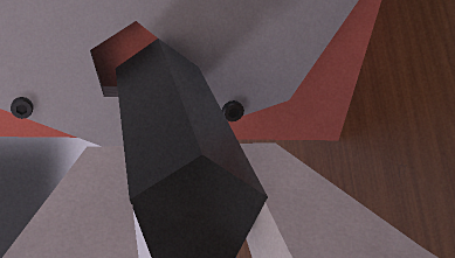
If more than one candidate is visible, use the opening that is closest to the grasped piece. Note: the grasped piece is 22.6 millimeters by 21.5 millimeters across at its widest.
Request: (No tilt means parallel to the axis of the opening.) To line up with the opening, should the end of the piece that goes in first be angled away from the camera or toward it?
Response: toward

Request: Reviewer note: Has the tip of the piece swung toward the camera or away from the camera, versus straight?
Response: The tip has swung 3° away from the camera.

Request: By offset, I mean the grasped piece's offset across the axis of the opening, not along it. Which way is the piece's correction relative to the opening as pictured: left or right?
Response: Left

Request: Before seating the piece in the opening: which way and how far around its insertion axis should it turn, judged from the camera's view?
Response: clockwise 3°

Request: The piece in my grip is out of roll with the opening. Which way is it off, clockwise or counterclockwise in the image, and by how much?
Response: Counterclockwise, by 3°.

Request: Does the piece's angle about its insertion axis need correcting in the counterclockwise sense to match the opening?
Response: No.

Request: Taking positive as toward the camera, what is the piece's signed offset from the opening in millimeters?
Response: -4.2 mm

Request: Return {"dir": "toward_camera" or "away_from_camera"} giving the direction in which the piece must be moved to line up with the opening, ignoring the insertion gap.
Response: {"dir": "toward_camera"}

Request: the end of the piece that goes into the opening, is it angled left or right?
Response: right

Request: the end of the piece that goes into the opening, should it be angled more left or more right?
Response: left
